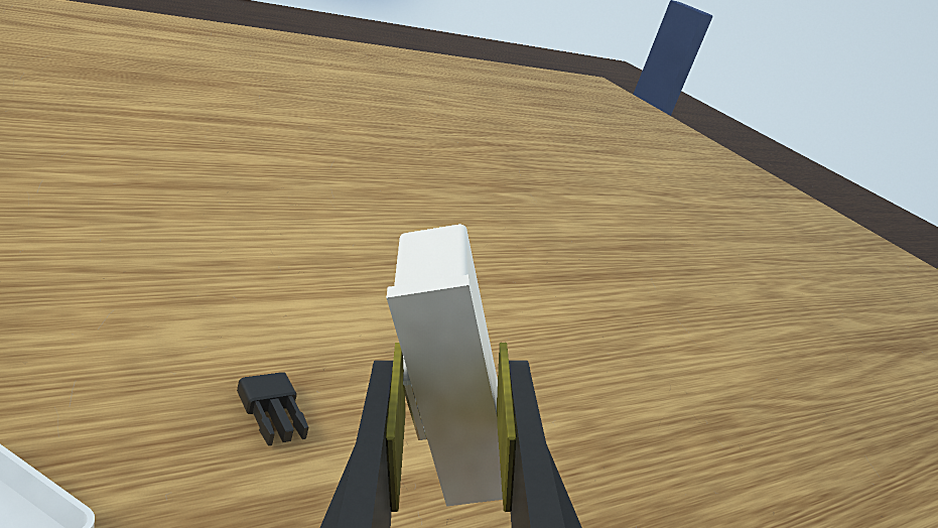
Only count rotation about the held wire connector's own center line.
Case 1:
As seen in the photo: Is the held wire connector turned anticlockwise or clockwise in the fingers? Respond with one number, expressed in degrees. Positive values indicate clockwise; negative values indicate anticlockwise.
-11
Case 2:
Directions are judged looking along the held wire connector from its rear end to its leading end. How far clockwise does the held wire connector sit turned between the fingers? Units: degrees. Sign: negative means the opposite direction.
-11
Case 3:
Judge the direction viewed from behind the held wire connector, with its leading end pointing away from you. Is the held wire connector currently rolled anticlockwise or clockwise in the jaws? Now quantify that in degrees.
11° anticlockwise
